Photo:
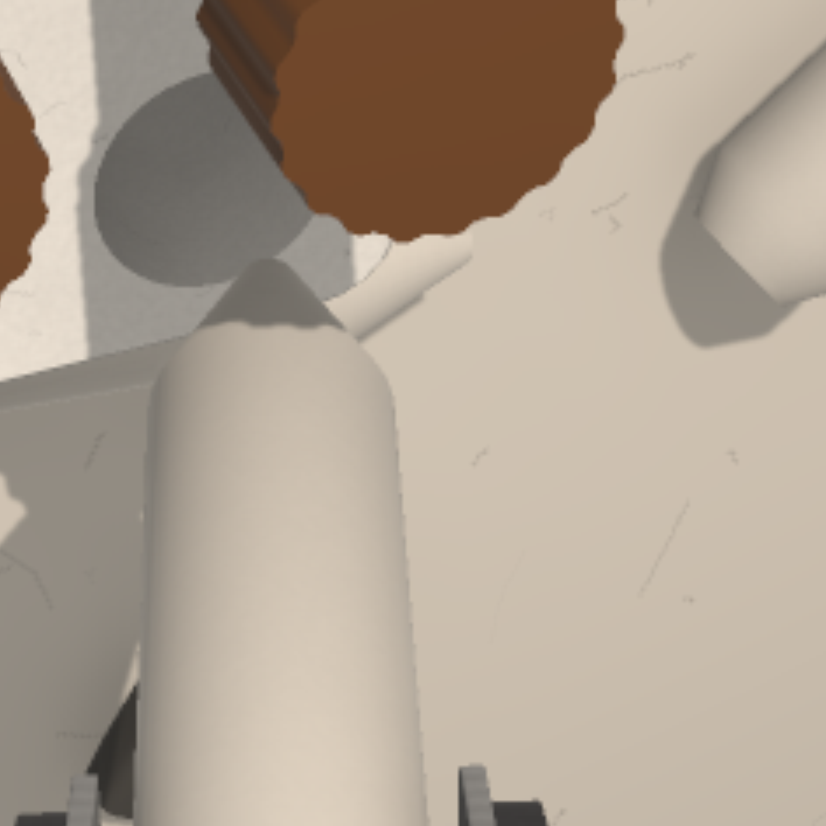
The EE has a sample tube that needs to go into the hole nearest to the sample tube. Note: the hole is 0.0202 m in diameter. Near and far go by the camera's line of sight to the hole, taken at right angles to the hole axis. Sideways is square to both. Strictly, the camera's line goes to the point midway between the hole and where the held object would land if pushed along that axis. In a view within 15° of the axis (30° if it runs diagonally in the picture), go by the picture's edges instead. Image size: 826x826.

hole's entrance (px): (214, 181)
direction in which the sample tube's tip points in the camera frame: [-0.03, -0.64, 0.76]
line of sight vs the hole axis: 38°
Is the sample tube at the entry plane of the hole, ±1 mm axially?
no
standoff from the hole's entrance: 11.8 mm
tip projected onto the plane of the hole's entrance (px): (216, 201)
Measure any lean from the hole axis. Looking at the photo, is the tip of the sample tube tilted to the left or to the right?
To the right.
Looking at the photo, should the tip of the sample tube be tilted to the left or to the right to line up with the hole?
To the left.
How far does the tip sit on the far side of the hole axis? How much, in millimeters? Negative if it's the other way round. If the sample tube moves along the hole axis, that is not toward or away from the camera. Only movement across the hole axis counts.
1.8
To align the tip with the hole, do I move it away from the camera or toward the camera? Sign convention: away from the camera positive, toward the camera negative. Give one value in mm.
-1.8
